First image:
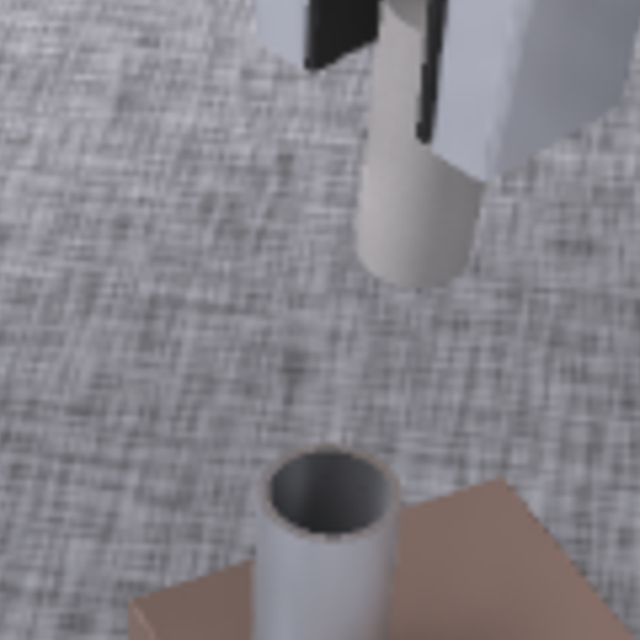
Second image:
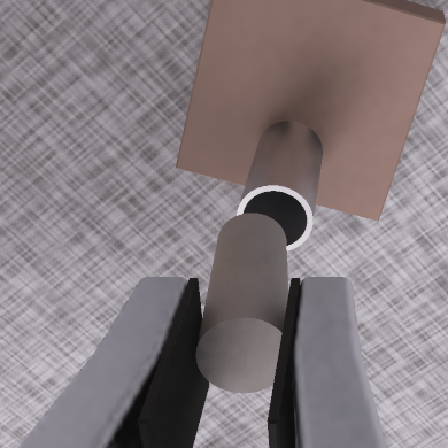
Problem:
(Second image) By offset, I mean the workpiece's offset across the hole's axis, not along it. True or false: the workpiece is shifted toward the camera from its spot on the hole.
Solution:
True
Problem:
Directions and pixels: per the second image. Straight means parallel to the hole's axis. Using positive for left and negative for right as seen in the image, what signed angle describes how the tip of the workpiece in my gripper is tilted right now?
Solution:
5°
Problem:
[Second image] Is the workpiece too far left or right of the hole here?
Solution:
left
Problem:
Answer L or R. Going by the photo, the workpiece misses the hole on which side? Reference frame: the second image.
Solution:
L
